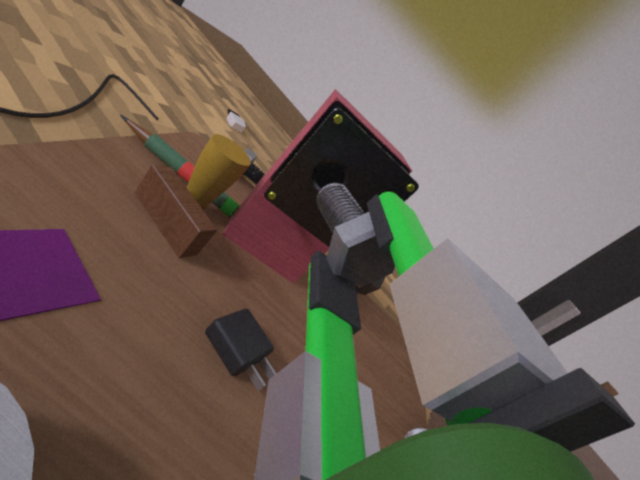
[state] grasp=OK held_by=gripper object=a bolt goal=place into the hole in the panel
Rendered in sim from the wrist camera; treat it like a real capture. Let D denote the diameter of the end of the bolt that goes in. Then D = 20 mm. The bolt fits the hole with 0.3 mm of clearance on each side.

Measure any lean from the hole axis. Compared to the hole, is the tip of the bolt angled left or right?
Left.
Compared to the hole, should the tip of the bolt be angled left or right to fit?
Right.
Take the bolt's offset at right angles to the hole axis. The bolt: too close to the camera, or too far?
Too close
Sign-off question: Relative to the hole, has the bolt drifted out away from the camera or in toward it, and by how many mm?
In toward the camera, 1.3 mm
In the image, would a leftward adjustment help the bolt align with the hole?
Yes
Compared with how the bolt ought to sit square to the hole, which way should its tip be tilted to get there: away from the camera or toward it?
Away from the camera
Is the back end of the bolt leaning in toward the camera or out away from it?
away
